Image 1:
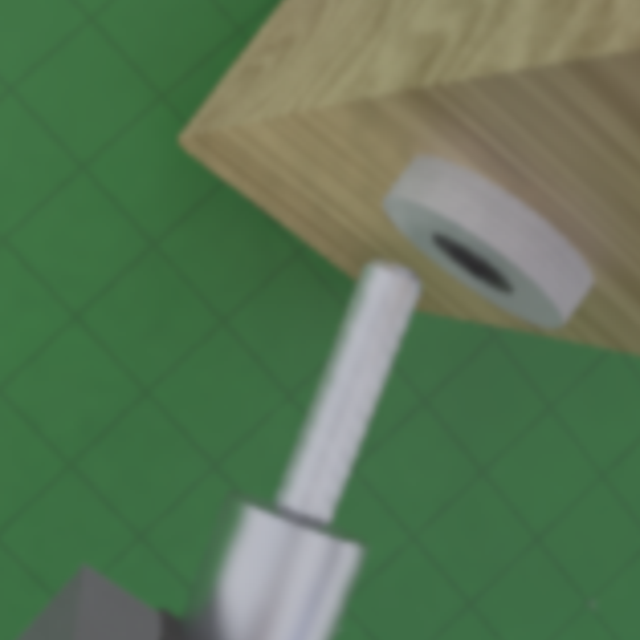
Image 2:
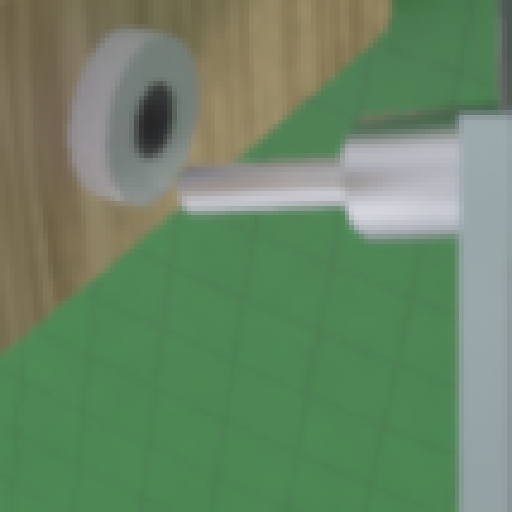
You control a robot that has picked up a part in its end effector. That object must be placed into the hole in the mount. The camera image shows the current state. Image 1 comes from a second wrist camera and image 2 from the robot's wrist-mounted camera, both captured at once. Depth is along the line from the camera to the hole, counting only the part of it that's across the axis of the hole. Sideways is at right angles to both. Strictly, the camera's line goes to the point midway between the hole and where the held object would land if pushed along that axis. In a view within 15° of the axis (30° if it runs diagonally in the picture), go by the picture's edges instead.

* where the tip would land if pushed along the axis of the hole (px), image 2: (146, 179)
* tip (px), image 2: (187, 189)
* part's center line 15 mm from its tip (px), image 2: (341, 181)
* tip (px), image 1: (396, 267)
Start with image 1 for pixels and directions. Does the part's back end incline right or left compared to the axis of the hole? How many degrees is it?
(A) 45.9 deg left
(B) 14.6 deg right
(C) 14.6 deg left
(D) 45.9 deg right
B
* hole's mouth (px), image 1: (472, 263)
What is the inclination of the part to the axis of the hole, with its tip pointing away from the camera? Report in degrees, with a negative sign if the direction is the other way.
-5.8
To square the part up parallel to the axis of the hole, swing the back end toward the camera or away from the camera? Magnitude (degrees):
5.8 deg toward
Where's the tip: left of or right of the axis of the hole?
left
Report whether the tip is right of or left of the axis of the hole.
left
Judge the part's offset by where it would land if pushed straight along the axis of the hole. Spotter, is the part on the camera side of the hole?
Yes
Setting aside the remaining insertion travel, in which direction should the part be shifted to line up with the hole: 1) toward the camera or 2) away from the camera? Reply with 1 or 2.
2
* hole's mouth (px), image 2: (154, 120)
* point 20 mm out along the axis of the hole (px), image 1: (303, 497)
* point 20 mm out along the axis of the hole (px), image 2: (369, 166)
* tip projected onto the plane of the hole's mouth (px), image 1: (431, 220)
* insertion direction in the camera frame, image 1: [0.58, -0.81, -0.10]
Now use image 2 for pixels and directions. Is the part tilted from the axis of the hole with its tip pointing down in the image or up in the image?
down
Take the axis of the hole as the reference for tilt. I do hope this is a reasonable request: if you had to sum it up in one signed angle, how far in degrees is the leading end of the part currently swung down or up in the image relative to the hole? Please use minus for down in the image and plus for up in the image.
-13.6°
